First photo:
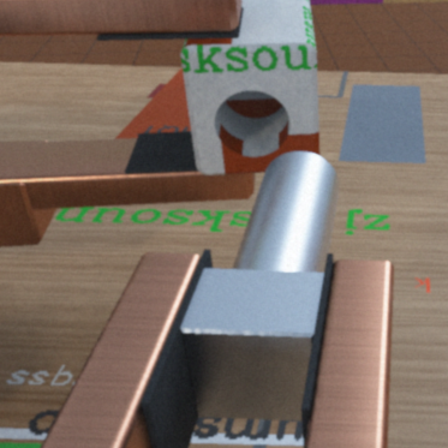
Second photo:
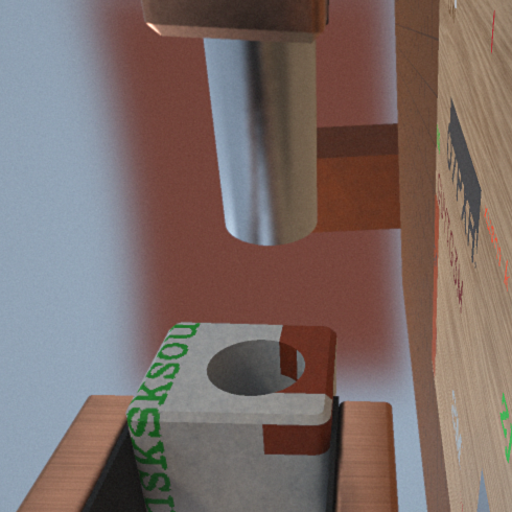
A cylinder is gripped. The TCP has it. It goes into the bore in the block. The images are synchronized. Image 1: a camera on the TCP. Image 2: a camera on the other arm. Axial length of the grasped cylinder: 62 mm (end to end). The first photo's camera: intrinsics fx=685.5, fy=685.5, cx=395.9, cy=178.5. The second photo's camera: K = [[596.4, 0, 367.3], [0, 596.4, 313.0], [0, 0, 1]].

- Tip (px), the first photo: (301, 184)
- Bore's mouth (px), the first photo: (252, 124)
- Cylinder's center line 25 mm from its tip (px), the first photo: (286, 245)
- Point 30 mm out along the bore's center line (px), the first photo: (249, 180)
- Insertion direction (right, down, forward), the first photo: [-0.15, -0.52, 0.84]
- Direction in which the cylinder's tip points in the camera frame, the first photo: [0.02, -0.53, 0.85]
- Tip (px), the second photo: (271, 220)
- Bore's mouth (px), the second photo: (256, 365)
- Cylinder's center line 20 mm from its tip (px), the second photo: (265, 127)
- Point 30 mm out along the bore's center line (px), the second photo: (247, 235)
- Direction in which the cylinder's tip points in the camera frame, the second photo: [-0.05, 0.77, 0.64]
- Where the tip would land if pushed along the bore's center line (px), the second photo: (277, 334)
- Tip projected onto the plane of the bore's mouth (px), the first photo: (298, 131)

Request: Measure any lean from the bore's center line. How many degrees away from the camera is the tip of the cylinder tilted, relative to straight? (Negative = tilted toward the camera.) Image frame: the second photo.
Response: 10°

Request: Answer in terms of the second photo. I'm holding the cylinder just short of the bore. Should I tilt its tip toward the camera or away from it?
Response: Toward the camera.

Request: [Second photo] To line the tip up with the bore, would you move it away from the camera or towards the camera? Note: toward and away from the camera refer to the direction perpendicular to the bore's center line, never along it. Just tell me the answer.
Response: Towards

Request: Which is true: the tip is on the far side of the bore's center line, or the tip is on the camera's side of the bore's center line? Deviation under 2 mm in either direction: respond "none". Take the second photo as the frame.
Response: Far side

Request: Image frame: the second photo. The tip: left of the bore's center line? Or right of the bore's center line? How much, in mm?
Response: 5 mm right

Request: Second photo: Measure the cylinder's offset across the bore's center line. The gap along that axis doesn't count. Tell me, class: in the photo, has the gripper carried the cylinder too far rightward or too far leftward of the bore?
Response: It has carried it too far rightward.
